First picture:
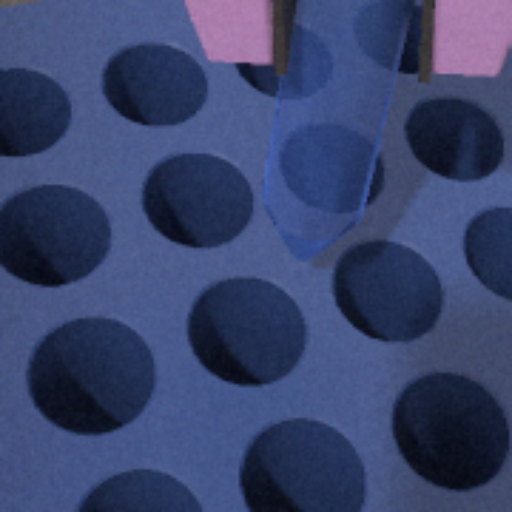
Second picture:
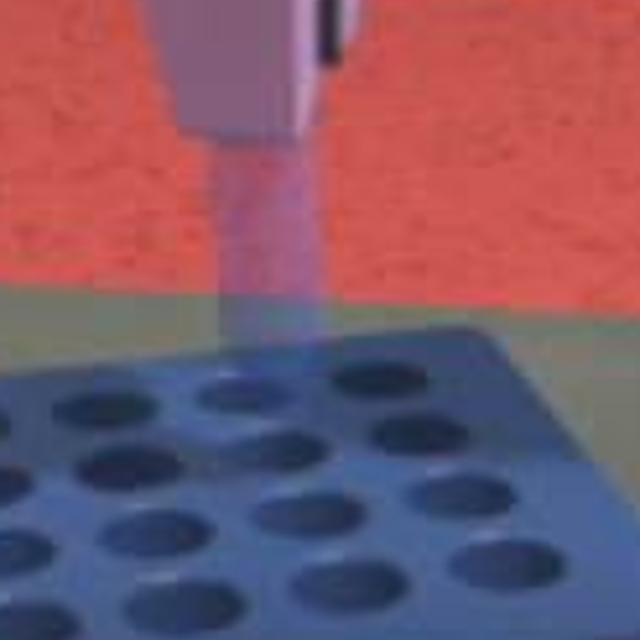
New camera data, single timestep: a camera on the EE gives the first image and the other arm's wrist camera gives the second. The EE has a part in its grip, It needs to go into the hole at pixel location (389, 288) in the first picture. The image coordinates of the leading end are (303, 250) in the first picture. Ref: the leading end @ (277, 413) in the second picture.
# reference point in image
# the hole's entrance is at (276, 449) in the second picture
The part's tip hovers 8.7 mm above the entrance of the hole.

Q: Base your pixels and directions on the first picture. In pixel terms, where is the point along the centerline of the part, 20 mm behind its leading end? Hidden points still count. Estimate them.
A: (329, 117)
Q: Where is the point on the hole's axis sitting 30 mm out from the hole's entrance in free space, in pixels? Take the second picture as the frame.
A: (269, 173)
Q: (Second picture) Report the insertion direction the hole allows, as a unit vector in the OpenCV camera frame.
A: [0.00, 0.93, 0.36]
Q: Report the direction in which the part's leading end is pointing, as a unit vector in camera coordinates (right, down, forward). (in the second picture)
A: [0.05, 0.91, 0.42]
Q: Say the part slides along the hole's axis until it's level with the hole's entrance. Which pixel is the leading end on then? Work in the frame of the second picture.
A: (279, 494)
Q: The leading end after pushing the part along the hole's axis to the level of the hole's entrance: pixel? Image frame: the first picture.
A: (286, 297)
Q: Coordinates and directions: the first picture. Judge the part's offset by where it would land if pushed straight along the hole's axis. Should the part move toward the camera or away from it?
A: away
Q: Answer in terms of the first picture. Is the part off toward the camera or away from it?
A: toward
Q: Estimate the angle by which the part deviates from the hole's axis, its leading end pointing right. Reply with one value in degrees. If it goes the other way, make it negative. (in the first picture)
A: 5
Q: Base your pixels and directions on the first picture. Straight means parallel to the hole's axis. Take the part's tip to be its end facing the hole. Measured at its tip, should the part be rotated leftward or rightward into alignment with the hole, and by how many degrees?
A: Leftward, 5°
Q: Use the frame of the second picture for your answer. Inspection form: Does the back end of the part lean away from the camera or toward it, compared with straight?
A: The back end leans 4° toward the camera.
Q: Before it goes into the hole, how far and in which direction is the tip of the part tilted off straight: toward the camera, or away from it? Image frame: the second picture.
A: 4° away from the camera
